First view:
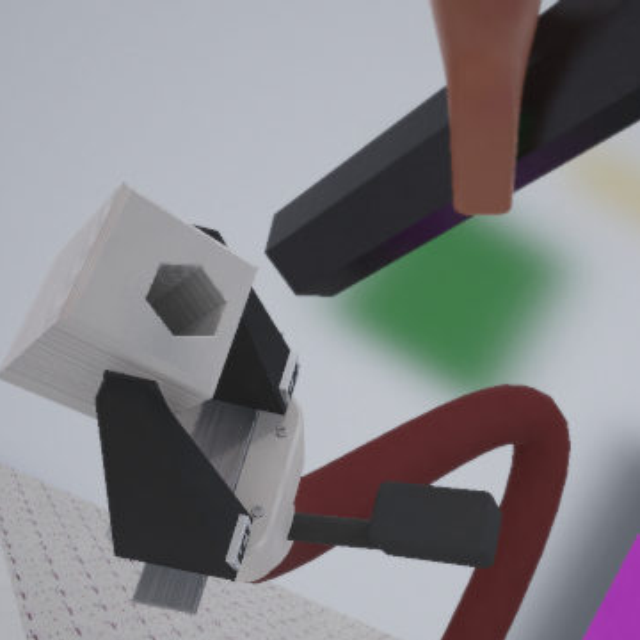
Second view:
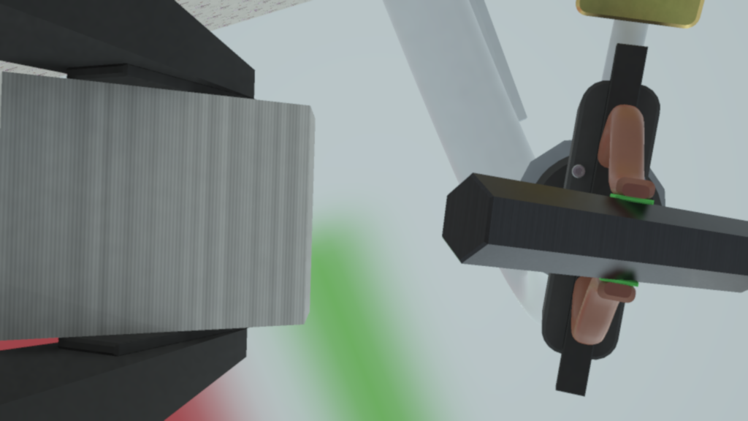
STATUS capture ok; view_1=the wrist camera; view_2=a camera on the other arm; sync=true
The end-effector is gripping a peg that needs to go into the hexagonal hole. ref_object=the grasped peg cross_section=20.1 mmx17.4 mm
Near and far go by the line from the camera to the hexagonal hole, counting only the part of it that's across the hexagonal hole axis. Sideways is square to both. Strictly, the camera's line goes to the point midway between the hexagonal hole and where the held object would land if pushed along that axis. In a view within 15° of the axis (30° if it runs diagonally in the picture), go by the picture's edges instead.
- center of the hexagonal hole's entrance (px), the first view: x=188, y=300
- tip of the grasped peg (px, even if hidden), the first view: x=302, y=257
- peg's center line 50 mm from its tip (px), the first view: x=488, y=135
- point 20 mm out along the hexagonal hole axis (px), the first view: x=228, y=272
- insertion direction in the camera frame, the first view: [-0.70, 0.19, 0.69]
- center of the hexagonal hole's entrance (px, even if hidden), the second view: x=286, y=211
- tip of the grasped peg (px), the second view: x=464, y=217
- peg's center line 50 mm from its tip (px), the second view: x=628, y=240
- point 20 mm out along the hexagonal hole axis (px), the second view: x=373, y=214
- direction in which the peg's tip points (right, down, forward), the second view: [-0.87, -0.12, -0.47]
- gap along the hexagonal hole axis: 0.0392 m
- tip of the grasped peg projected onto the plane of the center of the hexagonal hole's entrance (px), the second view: x=300, y=212
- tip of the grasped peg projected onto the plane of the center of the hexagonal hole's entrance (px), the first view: x=213, y=313
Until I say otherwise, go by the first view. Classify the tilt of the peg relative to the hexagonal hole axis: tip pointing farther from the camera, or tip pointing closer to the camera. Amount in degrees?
closer, 6°
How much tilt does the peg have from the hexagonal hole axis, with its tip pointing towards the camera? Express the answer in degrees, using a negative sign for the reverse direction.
6
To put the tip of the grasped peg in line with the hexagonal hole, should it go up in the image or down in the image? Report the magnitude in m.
up, 0.0058 m
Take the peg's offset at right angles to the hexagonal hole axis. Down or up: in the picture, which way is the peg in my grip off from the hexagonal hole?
down
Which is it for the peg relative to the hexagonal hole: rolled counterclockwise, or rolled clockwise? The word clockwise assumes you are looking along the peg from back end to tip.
counterclockwise
